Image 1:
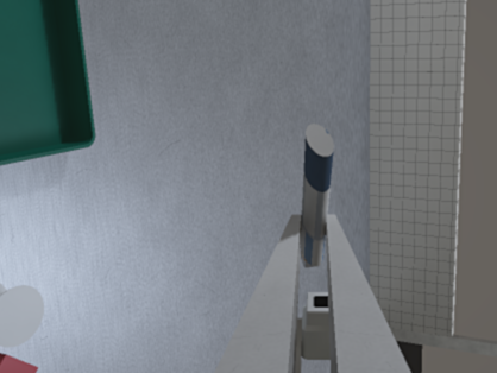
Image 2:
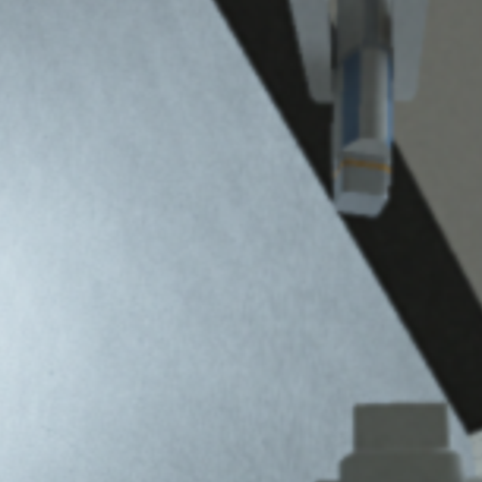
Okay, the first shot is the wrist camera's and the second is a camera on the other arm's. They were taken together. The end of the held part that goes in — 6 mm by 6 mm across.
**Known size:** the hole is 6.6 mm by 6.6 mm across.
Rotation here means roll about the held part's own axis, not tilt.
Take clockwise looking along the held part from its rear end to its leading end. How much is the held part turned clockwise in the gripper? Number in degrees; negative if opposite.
-14.9
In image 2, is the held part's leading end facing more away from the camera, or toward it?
Toward
